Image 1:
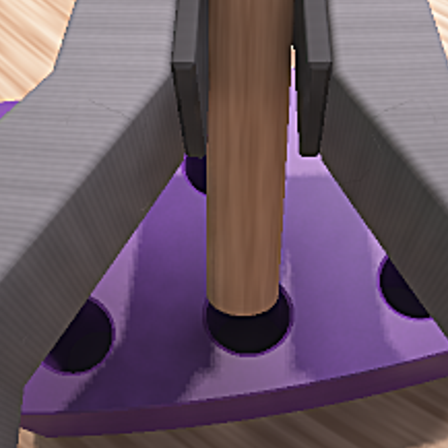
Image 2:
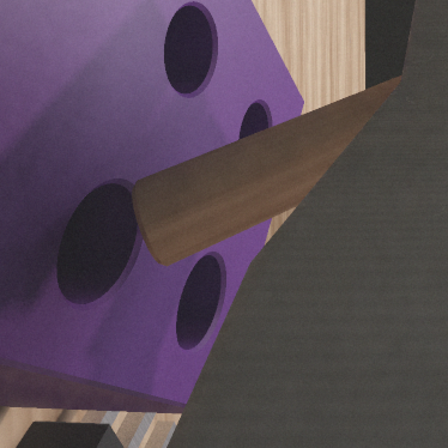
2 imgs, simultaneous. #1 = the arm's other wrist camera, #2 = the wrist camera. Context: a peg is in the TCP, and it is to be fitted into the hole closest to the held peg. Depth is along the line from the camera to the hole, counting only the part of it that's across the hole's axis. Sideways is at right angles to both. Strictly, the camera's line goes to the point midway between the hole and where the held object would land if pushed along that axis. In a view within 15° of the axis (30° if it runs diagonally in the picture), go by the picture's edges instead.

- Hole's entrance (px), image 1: (248, 314)
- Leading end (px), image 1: (242, 295)
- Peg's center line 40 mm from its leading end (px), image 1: (250, 37)
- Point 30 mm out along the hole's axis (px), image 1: (245, 247)
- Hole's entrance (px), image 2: (105, 241)
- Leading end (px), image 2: (148, 224)
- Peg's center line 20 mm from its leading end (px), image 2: (321, 150)
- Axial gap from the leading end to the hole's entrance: 4 mm
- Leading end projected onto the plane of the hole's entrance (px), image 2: (111, 223)
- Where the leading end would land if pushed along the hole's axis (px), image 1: (242, 303)
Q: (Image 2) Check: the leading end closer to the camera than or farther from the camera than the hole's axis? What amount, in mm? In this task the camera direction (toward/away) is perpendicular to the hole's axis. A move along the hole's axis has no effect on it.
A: 0 mm
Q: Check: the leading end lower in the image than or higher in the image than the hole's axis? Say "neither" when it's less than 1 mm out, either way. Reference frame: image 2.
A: Higher
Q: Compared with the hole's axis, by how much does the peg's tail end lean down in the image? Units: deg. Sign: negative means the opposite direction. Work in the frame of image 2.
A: -28
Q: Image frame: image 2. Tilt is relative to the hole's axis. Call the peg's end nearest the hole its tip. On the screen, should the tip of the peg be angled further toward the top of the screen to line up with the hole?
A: Yes
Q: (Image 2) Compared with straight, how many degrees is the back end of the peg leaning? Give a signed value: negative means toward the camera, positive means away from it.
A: +19°
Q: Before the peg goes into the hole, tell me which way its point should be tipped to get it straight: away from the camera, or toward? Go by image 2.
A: Away
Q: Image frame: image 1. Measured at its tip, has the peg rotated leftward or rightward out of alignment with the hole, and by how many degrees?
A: Leftward, 4°
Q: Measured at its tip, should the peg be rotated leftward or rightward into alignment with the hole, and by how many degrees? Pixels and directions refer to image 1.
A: Rightward, 4°
